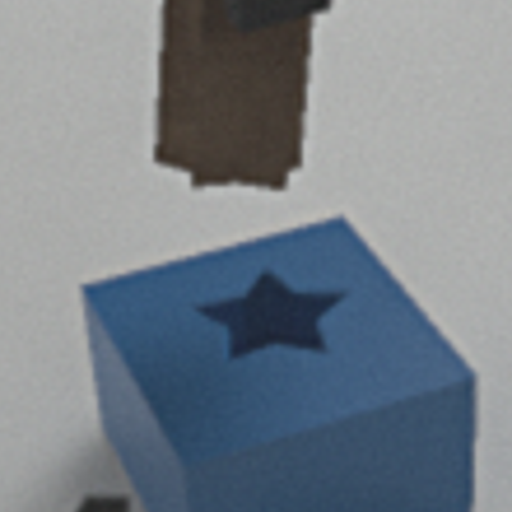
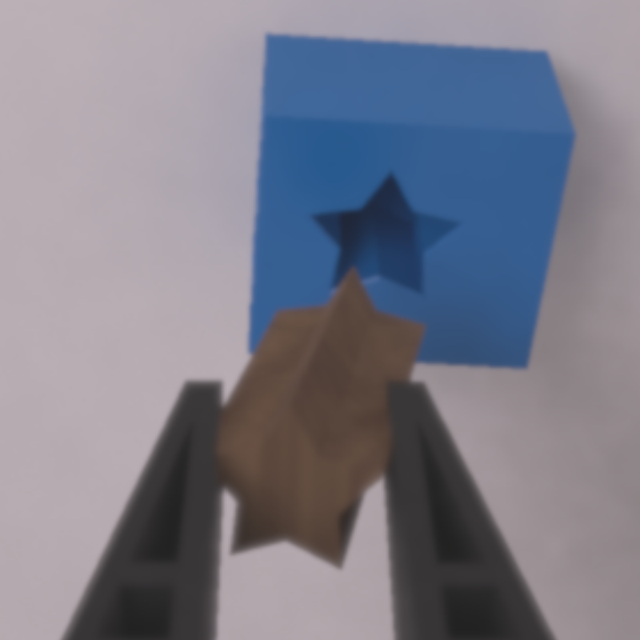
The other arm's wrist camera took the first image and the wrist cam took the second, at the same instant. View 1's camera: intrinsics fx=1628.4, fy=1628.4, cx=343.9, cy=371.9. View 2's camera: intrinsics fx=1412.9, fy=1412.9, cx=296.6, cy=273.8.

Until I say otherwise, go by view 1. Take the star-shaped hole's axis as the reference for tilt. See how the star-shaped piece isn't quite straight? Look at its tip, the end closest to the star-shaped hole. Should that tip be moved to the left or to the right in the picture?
Right

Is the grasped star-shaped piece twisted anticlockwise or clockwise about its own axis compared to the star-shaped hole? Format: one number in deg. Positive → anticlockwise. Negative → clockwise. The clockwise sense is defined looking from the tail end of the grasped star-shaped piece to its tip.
4

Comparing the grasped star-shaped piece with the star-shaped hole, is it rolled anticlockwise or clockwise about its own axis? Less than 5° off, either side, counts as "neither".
neither

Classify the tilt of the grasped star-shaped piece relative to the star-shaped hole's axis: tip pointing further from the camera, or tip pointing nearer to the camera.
nearer

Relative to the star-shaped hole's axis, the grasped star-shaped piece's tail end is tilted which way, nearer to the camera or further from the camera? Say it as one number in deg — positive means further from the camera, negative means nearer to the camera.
16

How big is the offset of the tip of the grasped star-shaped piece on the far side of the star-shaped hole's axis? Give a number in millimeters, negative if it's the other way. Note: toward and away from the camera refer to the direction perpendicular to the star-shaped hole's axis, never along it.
3.1

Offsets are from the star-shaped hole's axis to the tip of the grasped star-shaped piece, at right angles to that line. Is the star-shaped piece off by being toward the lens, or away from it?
Away from the lens, 3.1 mm.
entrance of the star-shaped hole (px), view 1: (271, 314)
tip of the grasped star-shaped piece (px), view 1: (231, 172)
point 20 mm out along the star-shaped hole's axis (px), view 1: (260, 143)
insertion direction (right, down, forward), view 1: [0.02, 0.78, 0.62]
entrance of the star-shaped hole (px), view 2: (383, 241)
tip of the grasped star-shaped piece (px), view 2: (350, 339)
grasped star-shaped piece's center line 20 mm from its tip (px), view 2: (312, 432)
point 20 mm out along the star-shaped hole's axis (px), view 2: (394, 358)
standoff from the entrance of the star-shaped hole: 15.2 mm
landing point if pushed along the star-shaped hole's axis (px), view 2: (345, 253)
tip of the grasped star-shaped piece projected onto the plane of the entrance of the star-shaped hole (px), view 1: (240, 298)
